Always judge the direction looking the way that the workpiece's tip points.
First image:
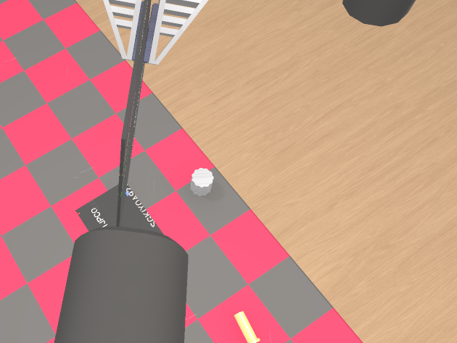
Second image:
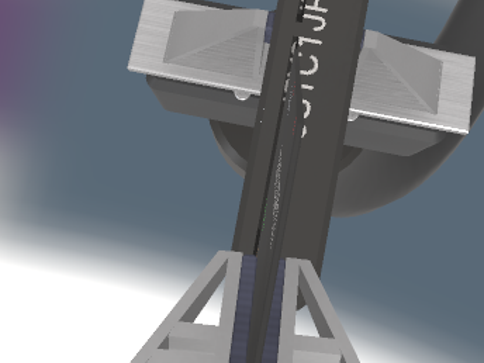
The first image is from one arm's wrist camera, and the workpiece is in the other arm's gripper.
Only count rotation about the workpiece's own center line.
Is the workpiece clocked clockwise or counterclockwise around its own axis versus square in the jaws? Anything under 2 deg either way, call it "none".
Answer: Clockwise
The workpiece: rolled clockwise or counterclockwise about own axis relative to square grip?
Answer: Clockwise
